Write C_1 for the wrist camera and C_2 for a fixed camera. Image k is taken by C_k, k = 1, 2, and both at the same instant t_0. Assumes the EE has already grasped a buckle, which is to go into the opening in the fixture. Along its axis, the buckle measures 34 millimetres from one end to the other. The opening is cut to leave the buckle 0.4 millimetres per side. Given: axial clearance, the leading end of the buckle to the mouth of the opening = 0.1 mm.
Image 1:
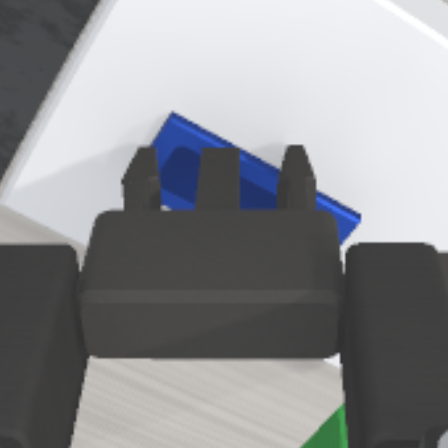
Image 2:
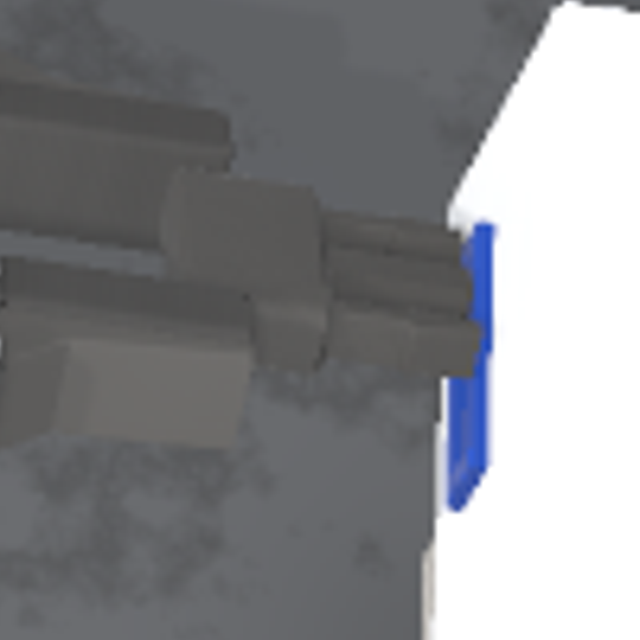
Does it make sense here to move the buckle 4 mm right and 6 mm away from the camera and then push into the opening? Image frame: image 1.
No. Turn the buckle 32 deg clockwise, as seen from its tail end. Then make that move, and guide it straight in.
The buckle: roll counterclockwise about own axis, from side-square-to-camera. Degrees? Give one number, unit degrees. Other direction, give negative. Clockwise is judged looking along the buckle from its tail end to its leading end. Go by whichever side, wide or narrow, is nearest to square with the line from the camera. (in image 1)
5
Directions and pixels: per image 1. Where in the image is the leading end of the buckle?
(221, 166)
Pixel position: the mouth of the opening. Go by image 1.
(245, 205)
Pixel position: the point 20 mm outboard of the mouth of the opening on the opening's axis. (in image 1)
(242, 294)
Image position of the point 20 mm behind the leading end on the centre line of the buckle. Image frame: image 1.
(214, 253)
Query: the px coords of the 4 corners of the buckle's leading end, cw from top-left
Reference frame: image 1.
(137, 145), (304, 145), (303, 187), (141, 187)
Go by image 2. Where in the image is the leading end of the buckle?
(467, 303)
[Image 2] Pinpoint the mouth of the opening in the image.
(459, 364)
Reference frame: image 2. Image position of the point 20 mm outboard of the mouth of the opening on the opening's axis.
(286, 337)
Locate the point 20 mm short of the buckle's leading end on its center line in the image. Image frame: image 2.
(293, 277)
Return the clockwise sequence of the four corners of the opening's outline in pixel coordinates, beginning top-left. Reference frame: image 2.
(470, 250), (464, 453), (449, 478), (455, 276)
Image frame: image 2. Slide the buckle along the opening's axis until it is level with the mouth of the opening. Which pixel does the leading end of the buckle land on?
(468, 303)
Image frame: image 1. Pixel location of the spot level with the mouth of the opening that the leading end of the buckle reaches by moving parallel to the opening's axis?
(221, 166)
